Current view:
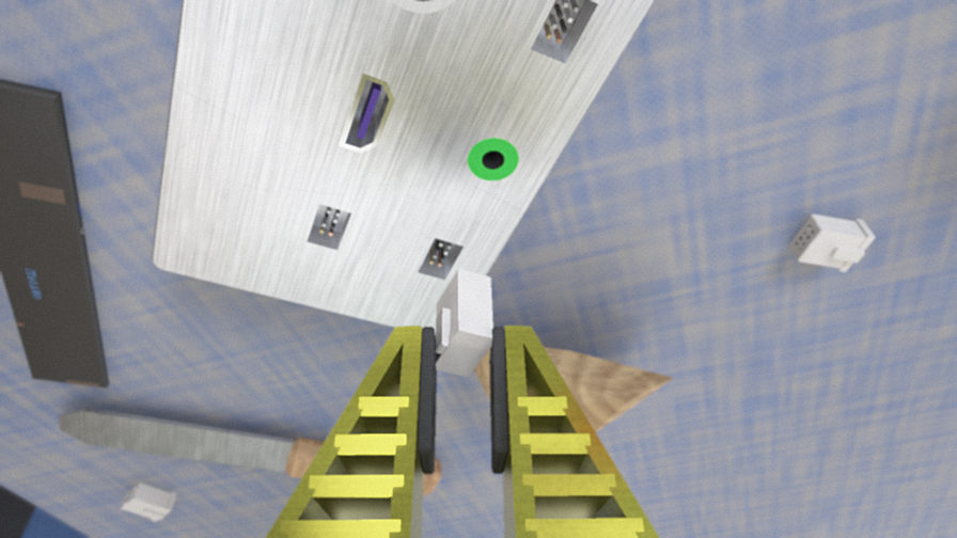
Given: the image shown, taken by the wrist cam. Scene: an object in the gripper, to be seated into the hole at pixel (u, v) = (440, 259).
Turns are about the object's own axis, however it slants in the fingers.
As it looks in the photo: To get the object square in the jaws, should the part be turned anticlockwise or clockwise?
Anticlockwise
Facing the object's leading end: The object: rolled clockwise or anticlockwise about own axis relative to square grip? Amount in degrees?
Anticlockwise, 22.7°
